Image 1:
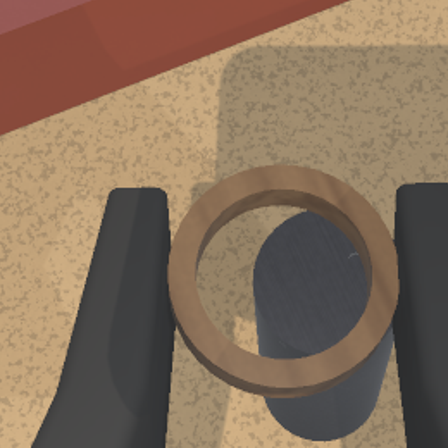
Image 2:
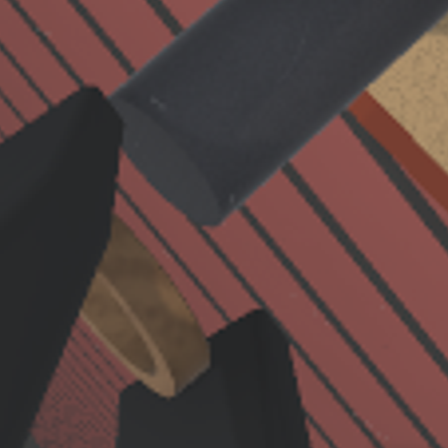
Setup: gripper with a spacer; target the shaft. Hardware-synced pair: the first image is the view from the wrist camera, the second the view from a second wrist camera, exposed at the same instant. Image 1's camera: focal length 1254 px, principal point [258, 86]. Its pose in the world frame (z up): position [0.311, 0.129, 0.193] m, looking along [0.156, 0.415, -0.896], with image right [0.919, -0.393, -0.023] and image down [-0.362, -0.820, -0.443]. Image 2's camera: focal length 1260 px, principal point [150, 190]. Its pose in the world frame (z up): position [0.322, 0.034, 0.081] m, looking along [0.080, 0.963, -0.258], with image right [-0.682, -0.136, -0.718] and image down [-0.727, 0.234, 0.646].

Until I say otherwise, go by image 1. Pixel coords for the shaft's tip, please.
[330, 280]
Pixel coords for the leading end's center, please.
[281, 285]
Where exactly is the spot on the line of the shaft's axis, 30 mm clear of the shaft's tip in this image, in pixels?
[338, 192]
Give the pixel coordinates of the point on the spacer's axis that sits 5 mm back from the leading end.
[284, 272]
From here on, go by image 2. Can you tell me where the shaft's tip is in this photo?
[160, 163]
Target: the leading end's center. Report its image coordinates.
[133, 274]
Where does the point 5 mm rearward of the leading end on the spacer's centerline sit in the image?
[98, 302]
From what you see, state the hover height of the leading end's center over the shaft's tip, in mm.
11.5 mm
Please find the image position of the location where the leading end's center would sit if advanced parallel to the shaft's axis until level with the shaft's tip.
[206, 206]
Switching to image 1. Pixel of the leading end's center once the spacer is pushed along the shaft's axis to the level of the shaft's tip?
[282, 313]
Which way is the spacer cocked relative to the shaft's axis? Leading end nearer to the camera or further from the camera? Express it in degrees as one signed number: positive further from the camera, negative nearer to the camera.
-1
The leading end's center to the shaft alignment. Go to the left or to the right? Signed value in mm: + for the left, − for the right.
-5.8
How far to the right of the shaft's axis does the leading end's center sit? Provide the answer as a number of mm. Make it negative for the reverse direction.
-5.8
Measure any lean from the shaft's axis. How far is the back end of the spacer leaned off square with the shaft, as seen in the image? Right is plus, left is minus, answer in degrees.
4°
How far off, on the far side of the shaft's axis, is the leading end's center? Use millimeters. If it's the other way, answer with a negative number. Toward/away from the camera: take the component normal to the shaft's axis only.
-4.6
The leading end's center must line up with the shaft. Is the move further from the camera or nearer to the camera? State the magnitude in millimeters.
further, 4.6 mm
